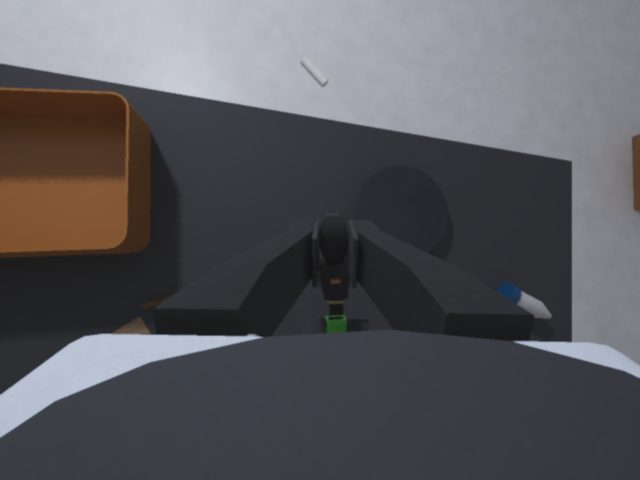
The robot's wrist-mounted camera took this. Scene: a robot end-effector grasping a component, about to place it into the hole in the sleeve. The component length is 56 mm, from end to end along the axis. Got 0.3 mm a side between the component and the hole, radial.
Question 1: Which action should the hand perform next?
Swing the component's rear end 3° to the right, pivoting on its tip. Twist it 10° anticlockwise, as seen from its rear end. Shift the component 1.4 mm nearer to the camera. Then guide it straight in.
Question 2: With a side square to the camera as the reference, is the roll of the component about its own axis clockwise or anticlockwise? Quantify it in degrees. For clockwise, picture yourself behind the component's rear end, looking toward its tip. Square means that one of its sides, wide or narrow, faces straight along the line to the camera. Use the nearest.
Hard to tell from this view: probably between 26° clockwise and 7° anticlockwise. I'd look again from closer, or from another side.
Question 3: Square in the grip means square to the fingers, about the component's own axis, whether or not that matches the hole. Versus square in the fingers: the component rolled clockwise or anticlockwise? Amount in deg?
Hard to tell from this view: probably between 21° clockwise and 12° anticlockwise. I'd look again from closer, or from another side.
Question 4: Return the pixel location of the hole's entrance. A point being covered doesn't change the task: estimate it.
(335, 318)
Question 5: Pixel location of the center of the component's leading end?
(336, 314)
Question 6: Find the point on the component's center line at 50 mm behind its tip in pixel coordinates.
(333, 226)
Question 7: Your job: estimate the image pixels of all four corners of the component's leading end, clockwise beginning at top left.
(329, 313), (343, 313), (343, 315), (329, 315)
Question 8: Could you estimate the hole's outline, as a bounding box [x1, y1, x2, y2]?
[327, 316, 343, 320]
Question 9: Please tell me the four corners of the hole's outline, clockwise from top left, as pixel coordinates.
(327, 317), (342, 316), (343, 318), (328, 320)
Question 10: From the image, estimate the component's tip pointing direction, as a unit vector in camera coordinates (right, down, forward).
[0.04, 0.96, 0.29]
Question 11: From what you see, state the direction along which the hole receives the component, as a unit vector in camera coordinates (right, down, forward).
[-0.01, 0.96, 0.28]
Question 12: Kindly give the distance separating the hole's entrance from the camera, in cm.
17.4 cm
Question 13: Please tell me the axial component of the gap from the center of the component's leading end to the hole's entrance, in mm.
1.5 mm
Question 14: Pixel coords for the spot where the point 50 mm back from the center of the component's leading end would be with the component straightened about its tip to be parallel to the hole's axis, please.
(338, 225)
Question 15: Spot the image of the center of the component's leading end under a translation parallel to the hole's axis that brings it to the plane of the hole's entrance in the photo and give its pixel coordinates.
(336, 316)
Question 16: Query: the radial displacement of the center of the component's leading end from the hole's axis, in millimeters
1.4 mm
